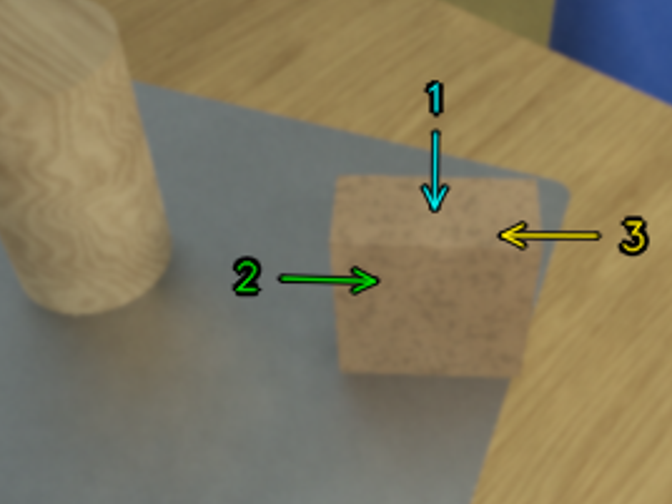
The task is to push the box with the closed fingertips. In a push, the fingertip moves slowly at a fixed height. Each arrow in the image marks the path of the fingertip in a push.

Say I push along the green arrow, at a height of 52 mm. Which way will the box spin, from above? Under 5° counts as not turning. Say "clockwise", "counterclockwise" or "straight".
counterclockwise

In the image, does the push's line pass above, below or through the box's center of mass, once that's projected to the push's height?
Below it

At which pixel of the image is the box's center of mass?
(432, 280)

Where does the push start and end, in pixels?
From (281, 278) to (374, 281)
